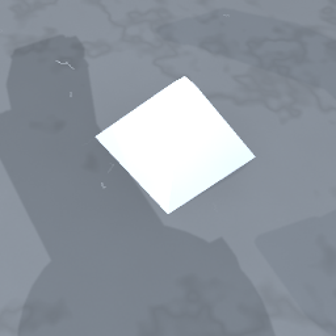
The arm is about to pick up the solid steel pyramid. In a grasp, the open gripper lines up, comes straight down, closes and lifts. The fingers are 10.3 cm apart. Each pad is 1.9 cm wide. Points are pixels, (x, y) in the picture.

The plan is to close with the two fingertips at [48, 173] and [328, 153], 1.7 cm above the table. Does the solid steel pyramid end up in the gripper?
No.
